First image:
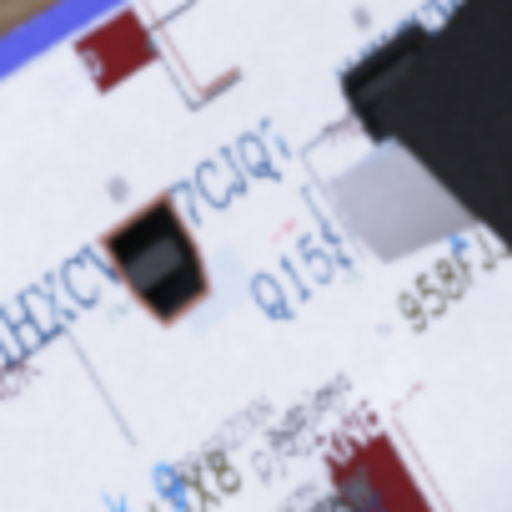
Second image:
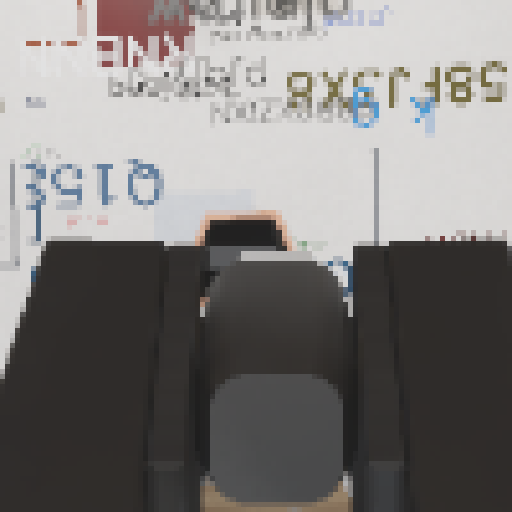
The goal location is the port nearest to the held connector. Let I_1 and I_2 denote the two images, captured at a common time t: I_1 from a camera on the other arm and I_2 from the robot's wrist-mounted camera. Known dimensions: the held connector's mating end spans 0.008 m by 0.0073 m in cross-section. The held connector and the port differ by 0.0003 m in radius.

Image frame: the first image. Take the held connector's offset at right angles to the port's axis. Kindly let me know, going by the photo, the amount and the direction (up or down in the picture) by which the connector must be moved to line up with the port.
Up, 3.0 mm
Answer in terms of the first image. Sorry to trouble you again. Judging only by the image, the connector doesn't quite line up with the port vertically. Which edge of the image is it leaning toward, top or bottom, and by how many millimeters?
Bottom, 3.0 mm
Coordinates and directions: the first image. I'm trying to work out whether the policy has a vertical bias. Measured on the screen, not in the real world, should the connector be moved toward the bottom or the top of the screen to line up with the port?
Top
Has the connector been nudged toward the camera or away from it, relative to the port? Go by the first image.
Toward it
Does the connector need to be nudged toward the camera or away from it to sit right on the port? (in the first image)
Away from it
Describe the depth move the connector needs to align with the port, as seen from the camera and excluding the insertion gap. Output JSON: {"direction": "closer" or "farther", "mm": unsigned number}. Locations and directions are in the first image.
{"direction": "farther", "mm": 1.8}
